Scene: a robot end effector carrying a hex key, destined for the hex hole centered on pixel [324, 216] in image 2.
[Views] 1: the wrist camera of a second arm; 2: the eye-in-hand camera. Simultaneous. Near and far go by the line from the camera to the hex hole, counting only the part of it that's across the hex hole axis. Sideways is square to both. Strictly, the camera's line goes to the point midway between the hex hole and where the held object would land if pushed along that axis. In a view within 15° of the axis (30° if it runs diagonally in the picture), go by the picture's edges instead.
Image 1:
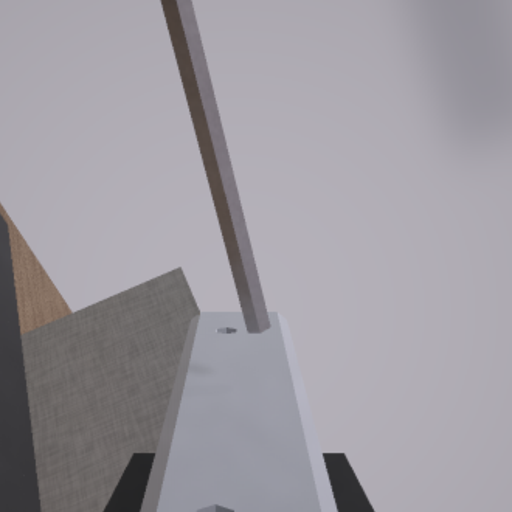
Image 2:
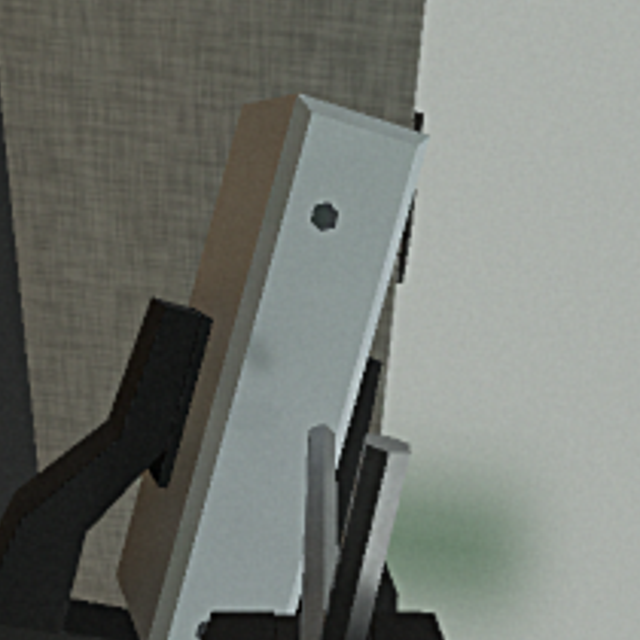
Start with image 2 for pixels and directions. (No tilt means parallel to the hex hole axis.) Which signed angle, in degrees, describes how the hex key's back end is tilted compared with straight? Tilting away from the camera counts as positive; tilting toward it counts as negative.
-11.8°
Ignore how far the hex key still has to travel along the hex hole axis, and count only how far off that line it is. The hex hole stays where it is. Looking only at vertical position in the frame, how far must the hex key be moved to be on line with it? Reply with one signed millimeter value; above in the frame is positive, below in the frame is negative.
+31 mm
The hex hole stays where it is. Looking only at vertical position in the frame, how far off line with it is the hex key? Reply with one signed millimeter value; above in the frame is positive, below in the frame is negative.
-31 mm
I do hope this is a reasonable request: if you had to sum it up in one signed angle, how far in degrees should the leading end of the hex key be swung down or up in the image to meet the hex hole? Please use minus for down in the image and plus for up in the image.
-13.0°
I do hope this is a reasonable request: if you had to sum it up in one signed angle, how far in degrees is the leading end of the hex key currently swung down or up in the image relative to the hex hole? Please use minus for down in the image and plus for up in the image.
+13.0°
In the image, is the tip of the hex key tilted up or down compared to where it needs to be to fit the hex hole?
up
